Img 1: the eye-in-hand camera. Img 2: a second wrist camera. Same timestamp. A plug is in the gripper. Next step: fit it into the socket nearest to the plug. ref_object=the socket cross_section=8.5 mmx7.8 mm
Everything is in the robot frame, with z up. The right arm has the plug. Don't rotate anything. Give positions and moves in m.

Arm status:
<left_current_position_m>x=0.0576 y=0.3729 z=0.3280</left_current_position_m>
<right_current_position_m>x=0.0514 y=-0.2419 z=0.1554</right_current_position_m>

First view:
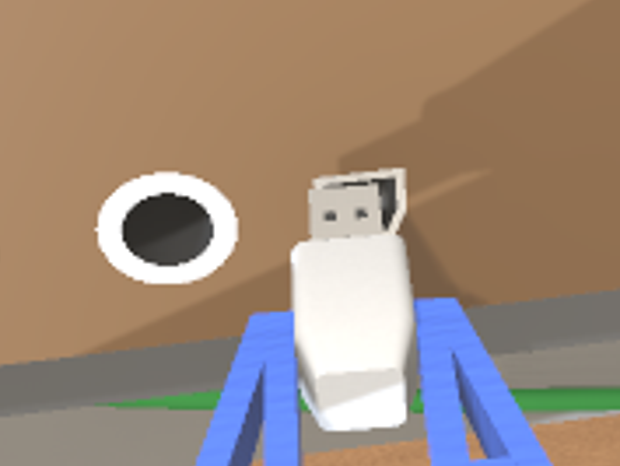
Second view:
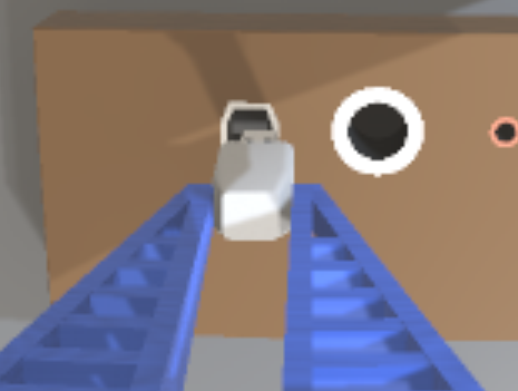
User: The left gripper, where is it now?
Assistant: x=0.0576 y=0.3729 z=0.3280
